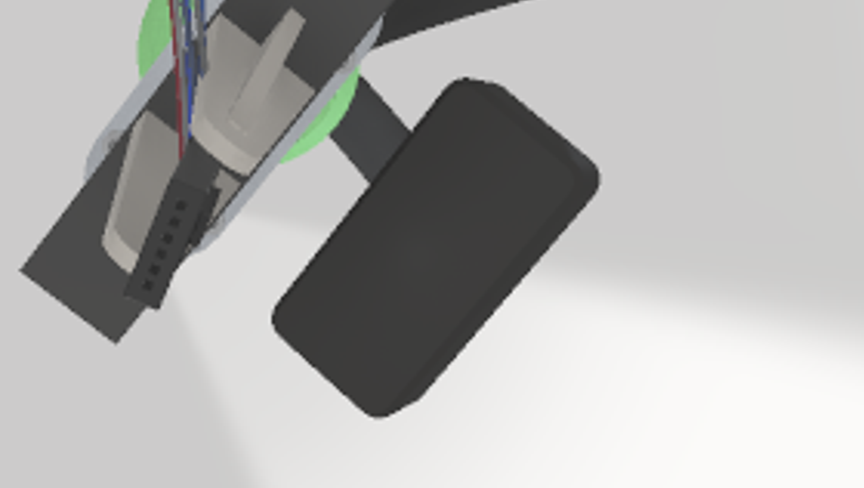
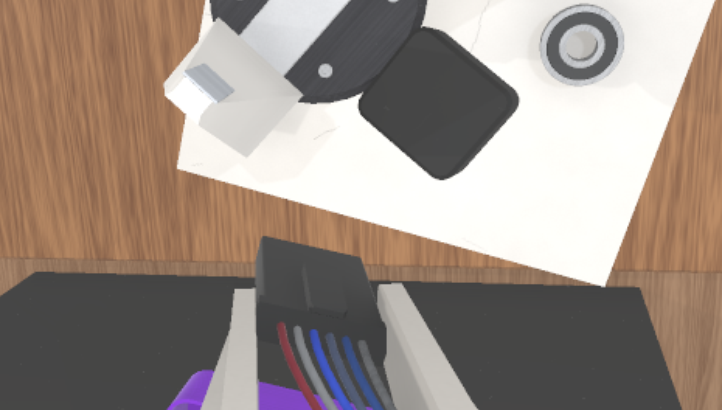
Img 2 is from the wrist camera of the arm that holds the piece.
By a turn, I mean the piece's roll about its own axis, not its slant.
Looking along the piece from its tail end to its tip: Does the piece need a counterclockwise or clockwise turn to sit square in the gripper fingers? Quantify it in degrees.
15° counterclockwise
